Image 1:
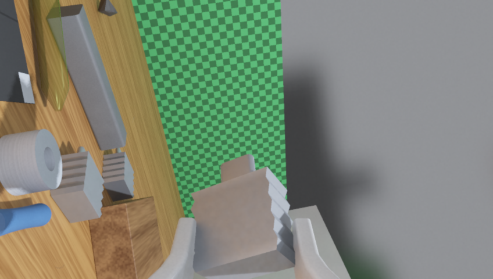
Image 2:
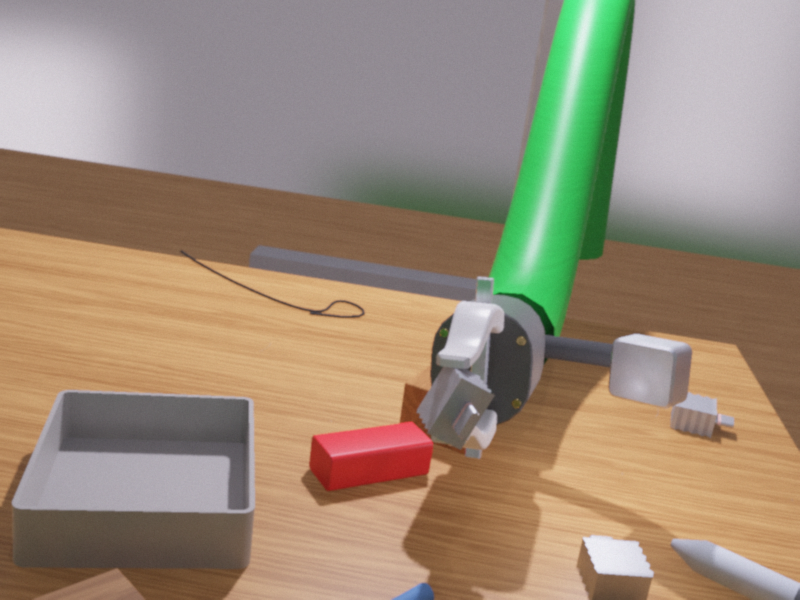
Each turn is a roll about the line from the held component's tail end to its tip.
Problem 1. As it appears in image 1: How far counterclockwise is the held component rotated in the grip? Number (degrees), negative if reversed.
27
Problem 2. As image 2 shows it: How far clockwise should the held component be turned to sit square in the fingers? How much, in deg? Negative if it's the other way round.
-27
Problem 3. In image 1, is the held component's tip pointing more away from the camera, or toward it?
Away
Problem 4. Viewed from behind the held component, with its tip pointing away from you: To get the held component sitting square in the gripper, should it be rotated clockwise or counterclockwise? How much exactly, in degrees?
Clockwise, 27°
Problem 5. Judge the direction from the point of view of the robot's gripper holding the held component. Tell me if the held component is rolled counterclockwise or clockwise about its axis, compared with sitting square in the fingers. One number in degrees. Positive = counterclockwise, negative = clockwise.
27
